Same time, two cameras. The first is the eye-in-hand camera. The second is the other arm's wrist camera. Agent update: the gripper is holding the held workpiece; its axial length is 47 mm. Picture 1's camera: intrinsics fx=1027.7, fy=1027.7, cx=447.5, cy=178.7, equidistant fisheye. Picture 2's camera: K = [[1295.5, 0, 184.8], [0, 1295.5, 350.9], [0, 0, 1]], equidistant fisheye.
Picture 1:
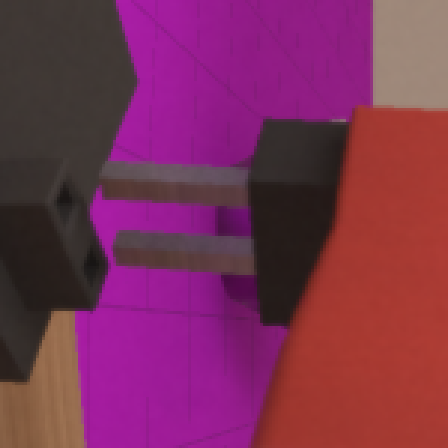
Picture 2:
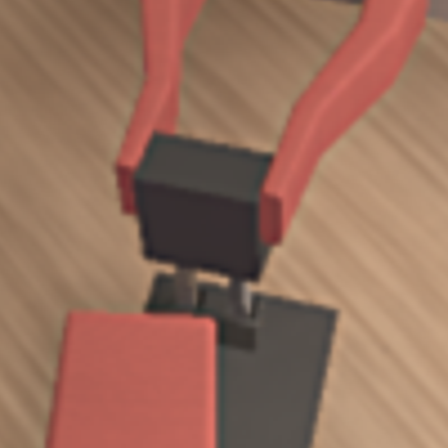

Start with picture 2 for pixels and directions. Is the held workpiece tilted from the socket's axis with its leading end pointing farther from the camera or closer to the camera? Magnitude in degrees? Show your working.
Leading end at x=214, y=307
30 mm back along its center line: x=207, y=221
If it were straight, that would be at x=222, y=223
The difference has a component of 1.3 px farther from the camera
At about 3.88 px/mm, that's 1.3 / 3.88 = 0.3 mm
Its tail end leans asin(0.3 / 30) = 1° that way, so its leading end points closer to the camera
Answer: Closer, 1°

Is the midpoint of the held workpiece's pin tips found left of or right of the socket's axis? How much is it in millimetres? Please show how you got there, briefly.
Leading end at x=214, y=307, socket at x=216, y=300
Gap along the axis ≈ 3.2 mm
Pushed straight in, it lands at x=213, y=315
Its miss has a component of 2.0 px left
Scale that way ≈ 4.47 px/mm
Offset = 2.0 / 4.47 = 0.4 mm
Answer: Left, 0.4 mm

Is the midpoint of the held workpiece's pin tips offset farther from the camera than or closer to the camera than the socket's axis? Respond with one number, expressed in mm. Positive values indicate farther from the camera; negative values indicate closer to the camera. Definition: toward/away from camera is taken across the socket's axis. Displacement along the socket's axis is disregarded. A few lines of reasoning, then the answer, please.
Picture 2: leading end at x=214, y=307, socket at x=216, y=300
Picture 1: leading end at x=110, y=214, socket at x=81, y=236
Let g be the gap along the axis, d the offset away from picture 2's camera, and s the offset to the right in picture 2
s ≈ -0.4 mm
In picture 2 it looks -1.5 mm out along the axis: 0.57 g + 0.82 d = -1.5
In picture 1 it looks 4.0 mm out along the axis: 0.92 g - 0.24 d - 0.32 s = 4.0
Solving: g = 3.2 mm, d = -4.0 mm
Answer: -4.0

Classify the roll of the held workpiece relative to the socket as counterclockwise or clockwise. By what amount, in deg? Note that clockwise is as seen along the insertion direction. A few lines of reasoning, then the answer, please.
Across its leading end, its midline runs from x=180, y=300 to x=248, y=315
Matched to the socket, that would run from x=179, y=302 to x=248, y=312
So it's rolled about 5° clockwise
Answer: Clockwise, 5°

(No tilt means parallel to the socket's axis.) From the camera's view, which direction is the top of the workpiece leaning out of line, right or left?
Left

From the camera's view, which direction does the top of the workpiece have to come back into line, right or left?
Right
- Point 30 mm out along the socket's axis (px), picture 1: x=299, y=234
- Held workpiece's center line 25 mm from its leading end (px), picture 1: x=291, y=225
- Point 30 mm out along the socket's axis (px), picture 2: x=225, y=218
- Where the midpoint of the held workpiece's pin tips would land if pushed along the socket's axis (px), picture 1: x=89, y=214

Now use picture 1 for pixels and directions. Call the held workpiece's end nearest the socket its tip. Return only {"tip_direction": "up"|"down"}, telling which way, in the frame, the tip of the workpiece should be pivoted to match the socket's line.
{"tip_direction": "down"}
